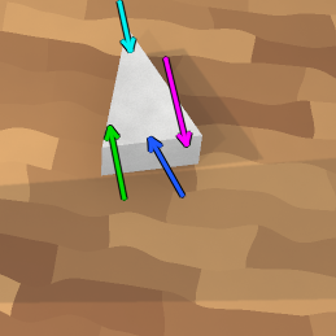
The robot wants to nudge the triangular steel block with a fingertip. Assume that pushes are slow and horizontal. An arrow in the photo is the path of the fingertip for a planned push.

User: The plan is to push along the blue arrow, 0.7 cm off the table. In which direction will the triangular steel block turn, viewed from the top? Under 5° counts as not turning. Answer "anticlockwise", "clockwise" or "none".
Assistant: none
